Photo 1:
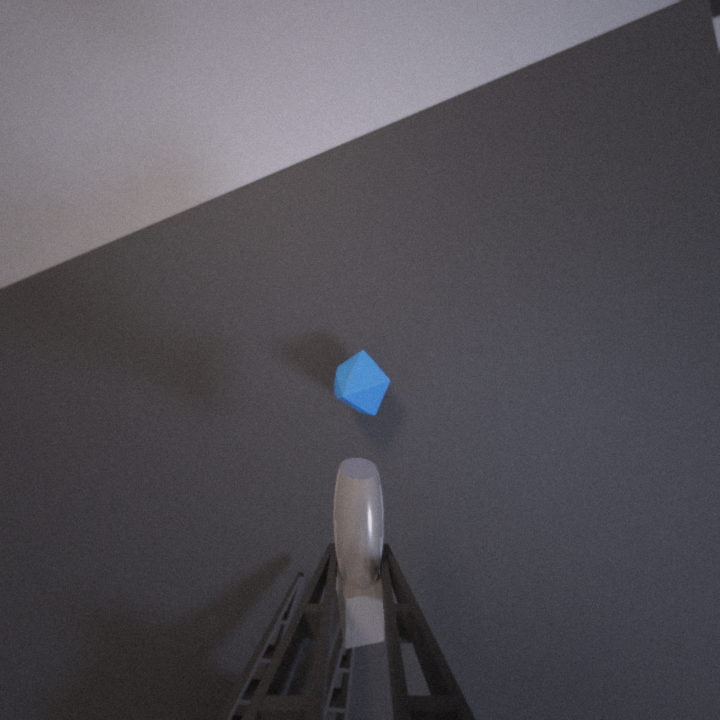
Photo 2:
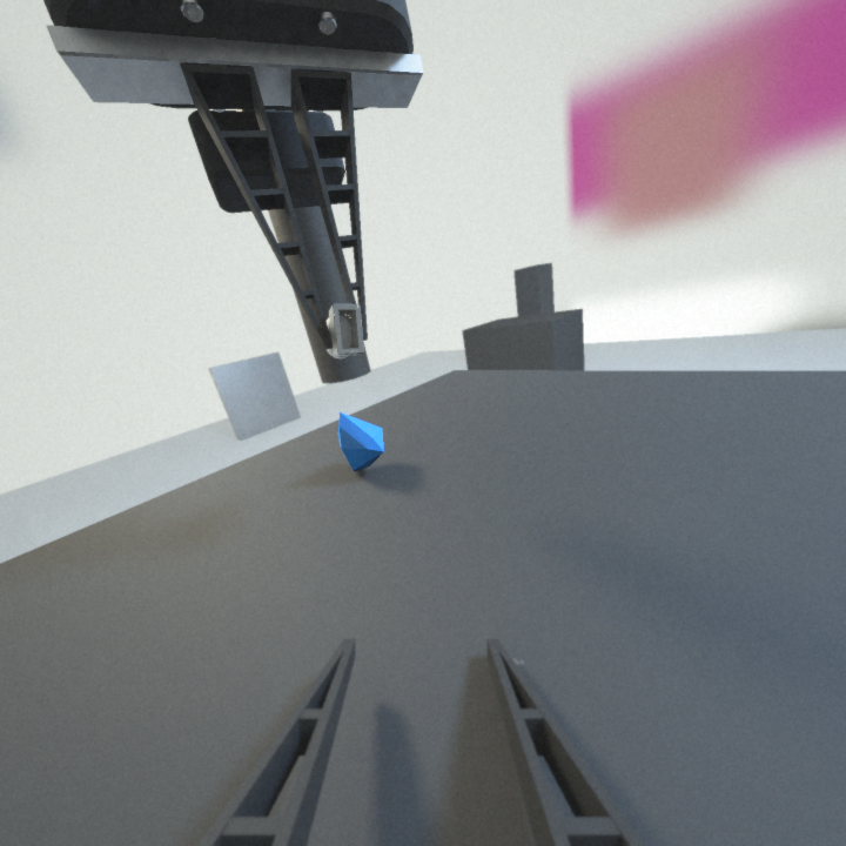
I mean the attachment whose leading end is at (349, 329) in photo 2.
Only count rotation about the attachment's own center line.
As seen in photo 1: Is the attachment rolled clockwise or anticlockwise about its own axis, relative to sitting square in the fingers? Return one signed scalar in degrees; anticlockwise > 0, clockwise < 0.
10.6

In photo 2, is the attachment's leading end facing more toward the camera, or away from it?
Toward
